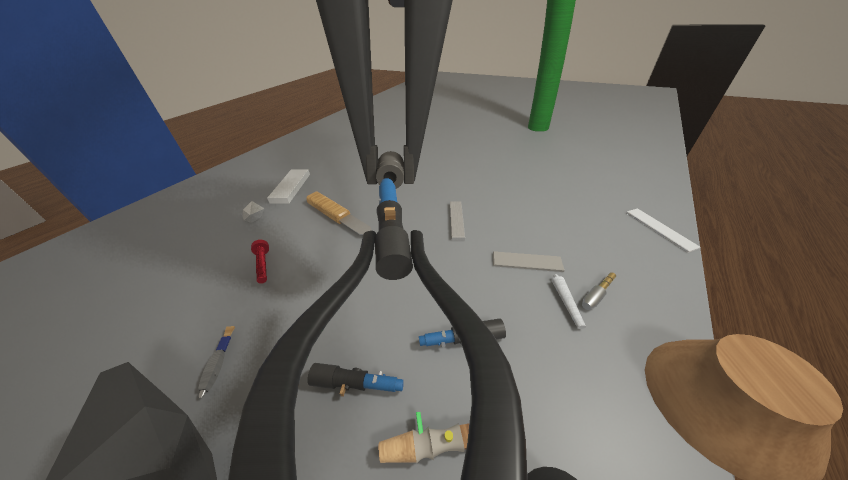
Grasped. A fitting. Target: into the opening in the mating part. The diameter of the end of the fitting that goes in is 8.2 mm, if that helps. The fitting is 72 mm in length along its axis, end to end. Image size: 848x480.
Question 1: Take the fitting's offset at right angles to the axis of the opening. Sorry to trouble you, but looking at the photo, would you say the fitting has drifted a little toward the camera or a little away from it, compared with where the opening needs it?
toward
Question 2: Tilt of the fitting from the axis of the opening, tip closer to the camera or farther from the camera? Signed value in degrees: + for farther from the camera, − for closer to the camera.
-3
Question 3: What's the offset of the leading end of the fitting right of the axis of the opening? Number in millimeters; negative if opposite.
-1.8
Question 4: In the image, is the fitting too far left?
Yes
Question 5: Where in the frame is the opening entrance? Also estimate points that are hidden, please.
(390, 177)
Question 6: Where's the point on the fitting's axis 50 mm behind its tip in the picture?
(391, 235)
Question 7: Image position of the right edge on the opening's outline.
(396, 178)
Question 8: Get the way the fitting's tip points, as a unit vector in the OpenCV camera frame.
[-0.11, -0.66, 0.74]
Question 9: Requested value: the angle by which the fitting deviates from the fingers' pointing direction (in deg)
11°
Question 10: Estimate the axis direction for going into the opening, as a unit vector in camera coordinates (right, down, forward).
[-0.03, -0.62, 0.78]
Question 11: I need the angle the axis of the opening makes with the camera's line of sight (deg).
26°
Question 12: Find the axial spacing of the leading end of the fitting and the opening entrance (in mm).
15.8 mm
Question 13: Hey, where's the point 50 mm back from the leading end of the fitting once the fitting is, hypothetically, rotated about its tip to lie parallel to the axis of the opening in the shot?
(382, 231)
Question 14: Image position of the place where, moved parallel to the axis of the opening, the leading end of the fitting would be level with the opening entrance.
(387, 172)
